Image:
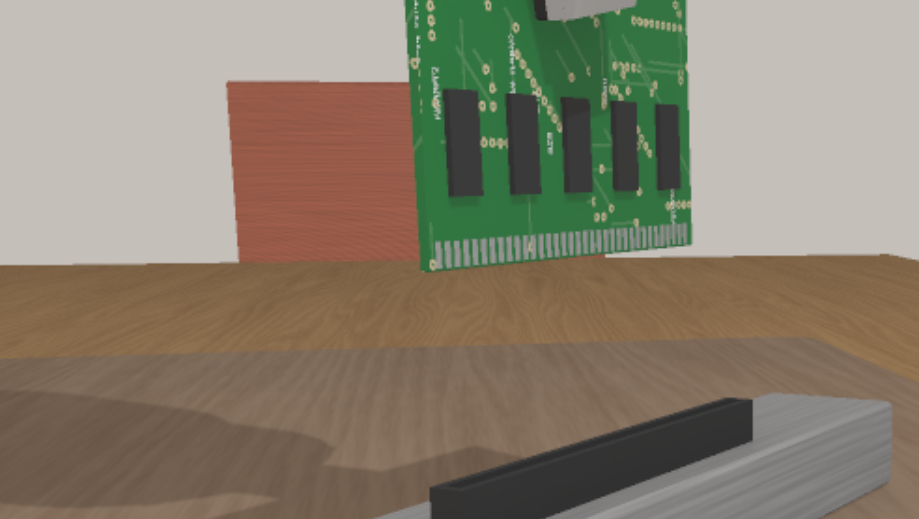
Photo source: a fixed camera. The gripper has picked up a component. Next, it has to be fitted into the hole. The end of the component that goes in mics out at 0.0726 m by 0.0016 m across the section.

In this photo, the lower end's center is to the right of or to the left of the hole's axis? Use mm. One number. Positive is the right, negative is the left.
-5.5
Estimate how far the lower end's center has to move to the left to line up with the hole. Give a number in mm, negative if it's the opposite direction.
-5.5
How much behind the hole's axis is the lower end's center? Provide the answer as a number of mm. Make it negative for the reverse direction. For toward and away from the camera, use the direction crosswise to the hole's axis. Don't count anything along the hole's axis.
28.5
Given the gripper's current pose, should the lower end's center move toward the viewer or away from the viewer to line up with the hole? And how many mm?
28.5 mm toward
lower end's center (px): x=575, y=256
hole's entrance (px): x=616, y=436
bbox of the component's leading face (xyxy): [427, 245, 688, 271]
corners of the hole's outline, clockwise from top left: x=448, y=484, x=727, y=399, x=740, y=400, x=464, y=486
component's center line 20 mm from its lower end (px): x=570, y=127
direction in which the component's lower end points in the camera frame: [0.01, 0.98, 0.18]
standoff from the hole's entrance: 23.7 mm
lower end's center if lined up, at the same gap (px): x=613, y=268
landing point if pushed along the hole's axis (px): x=579, y=404
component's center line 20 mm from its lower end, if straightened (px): x=572, y=127
